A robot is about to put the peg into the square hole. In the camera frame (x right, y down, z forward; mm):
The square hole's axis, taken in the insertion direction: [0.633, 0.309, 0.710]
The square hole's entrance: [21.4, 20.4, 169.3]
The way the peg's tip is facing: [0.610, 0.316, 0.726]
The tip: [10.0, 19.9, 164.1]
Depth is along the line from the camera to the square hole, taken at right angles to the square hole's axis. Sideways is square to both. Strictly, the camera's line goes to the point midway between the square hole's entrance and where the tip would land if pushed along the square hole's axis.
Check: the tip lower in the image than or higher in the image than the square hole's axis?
Lower

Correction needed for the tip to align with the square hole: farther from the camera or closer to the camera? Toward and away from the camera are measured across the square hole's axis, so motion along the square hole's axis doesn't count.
Closer

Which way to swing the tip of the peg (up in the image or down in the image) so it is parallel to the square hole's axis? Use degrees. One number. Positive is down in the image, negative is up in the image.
-0.8

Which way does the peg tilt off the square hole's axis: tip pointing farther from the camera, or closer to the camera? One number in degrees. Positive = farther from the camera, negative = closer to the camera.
1.4
